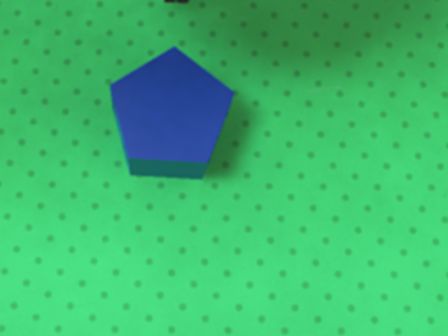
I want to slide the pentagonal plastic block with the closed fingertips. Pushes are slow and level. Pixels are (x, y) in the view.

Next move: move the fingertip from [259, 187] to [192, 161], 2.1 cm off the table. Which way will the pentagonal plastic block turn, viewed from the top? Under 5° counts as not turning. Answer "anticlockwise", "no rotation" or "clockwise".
clockwise
